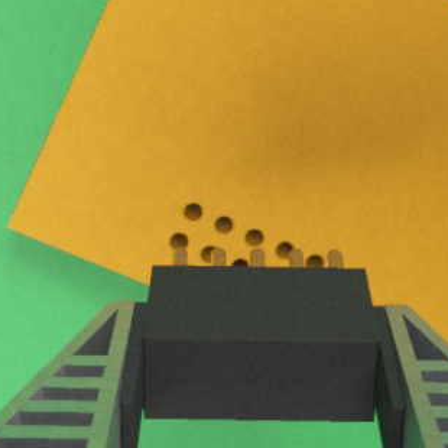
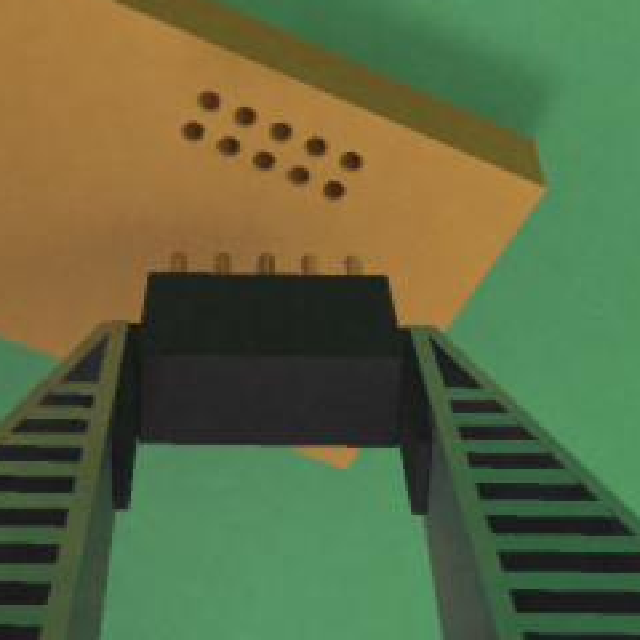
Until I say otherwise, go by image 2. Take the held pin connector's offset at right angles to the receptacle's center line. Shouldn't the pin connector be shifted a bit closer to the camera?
Yes

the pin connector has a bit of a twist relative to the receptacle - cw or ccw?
ccw

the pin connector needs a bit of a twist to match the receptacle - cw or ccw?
cw

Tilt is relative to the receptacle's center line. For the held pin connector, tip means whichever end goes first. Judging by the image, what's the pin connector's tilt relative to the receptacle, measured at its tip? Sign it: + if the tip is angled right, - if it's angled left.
-3.0°

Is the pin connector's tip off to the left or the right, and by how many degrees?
The left, 3.0°

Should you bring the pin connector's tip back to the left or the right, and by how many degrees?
The right, 3.0°

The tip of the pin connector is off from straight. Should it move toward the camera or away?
toward

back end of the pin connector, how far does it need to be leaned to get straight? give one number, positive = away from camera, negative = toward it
+8.8°

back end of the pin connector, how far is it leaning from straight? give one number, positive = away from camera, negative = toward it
-8.8°
